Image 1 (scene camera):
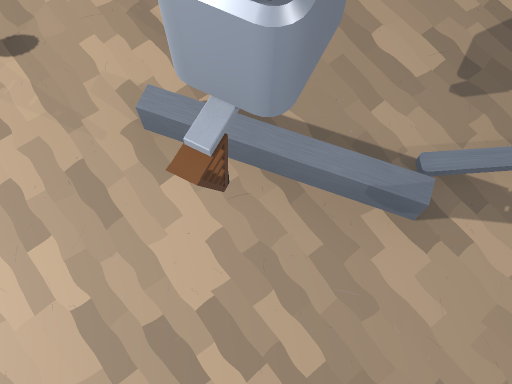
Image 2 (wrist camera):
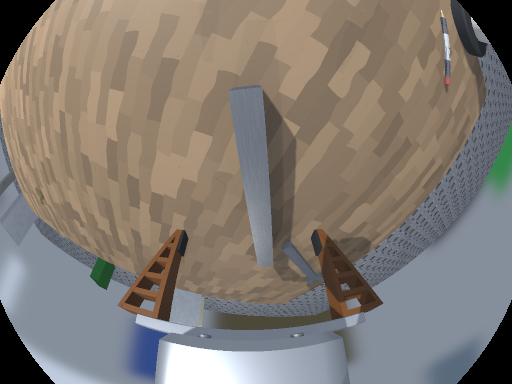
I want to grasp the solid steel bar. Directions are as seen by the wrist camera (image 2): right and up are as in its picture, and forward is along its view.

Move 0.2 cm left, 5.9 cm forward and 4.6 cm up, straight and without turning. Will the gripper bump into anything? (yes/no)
yes
